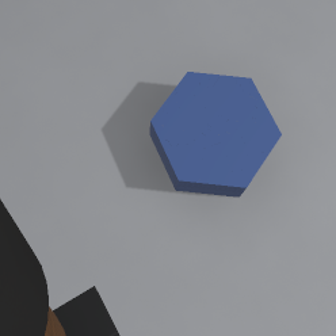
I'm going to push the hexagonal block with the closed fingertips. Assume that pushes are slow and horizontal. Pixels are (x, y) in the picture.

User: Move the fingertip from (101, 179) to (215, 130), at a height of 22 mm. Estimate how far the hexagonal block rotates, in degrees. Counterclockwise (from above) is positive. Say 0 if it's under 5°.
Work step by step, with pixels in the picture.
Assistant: In the picture, it goes mostly right.
The center of mass is at (213, 134). Projected to the push's height, it's at (214, 130).
The push's line passes through the center of mass.
Pushing right, through the center of mass, slides it with almost no turn.
Answer: 0
